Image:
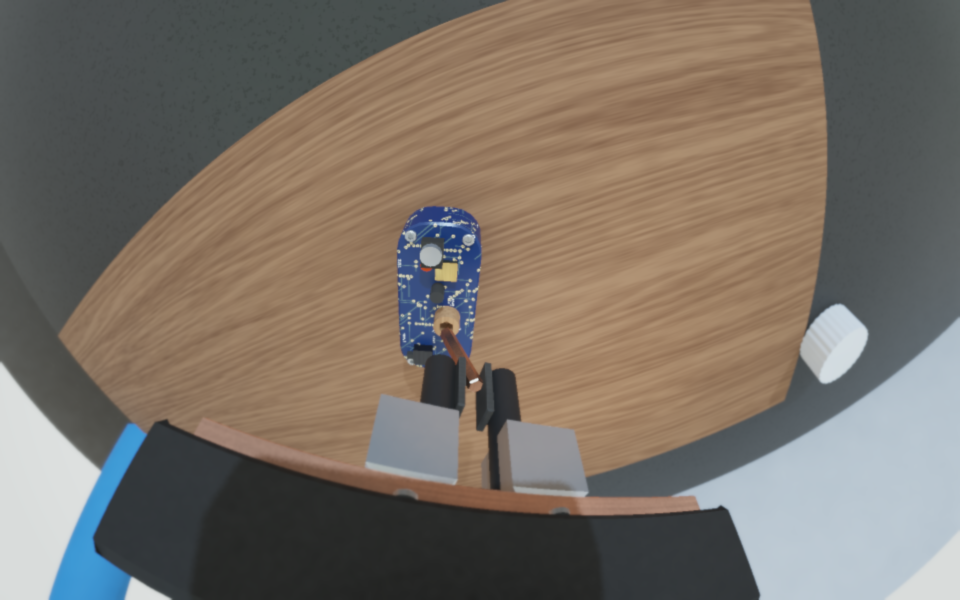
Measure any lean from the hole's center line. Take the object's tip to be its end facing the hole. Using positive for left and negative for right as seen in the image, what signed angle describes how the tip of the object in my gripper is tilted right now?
17°
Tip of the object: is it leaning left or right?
Left.
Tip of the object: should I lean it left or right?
Right.
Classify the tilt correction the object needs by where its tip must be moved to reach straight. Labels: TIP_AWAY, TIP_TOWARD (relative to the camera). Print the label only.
TIP_TOWARD
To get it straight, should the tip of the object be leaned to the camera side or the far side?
Lean it 13° to the camera side.
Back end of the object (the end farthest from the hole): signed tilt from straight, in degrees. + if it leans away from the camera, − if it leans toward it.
-13°
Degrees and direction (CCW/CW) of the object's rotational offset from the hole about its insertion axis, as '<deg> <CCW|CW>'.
12 CW
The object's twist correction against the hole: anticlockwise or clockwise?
The twist correction is anticlockwise.
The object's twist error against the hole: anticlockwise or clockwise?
The twist error is clockwise.
